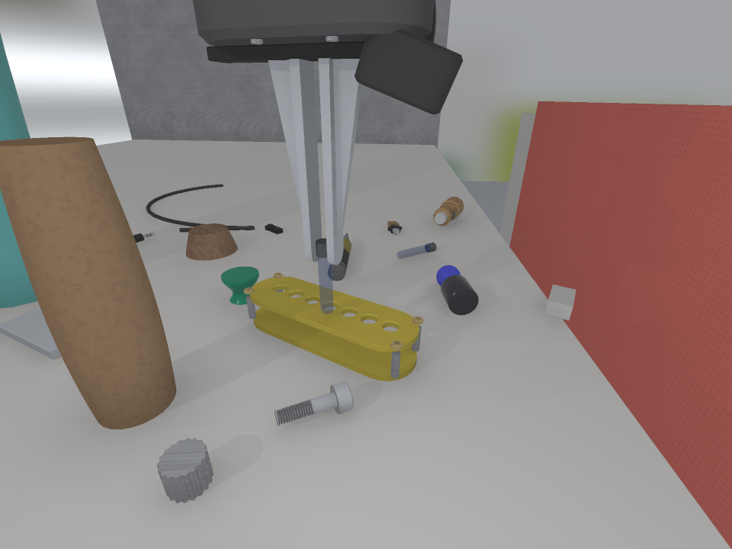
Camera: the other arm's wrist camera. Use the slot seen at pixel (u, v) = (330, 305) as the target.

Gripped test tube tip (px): (327, 313)
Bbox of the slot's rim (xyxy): [322, 301, 338, 309]
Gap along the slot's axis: 2.2 mm
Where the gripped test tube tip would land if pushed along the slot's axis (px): (327, 315)
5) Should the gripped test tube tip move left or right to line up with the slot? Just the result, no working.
Right
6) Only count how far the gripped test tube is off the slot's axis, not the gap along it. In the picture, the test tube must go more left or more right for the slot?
More right
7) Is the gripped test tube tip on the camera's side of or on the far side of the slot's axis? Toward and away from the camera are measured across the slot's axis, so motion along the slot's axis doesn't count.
Camera's side
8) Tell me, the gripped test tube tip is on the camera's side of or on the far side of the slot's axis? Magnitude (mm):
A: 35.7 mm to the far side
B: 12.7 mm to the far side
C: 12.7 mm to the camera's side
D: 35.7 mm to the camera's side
C
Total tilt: 0 degrees
